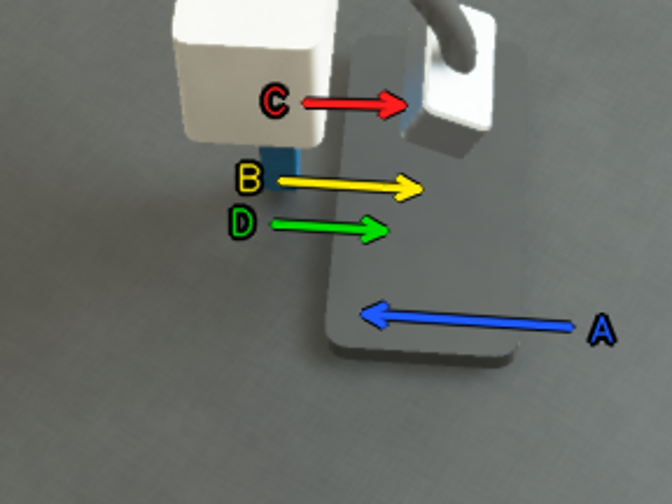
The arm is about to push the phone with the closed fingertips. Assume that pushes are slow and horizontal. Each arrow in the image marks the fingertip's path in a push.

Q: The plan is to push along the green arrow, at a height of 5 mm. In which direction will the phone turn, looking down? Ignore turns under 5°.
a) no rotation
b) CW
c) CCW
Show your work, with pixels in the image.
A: The push goes from (274, 224) to (383, 230).
In the image, it goes mostly right.
The center of mass is at (430, 192).
The push's line passes below the center of mass.
Pushing right, below the center of mass, turns it counterclockwise.
Answer: c
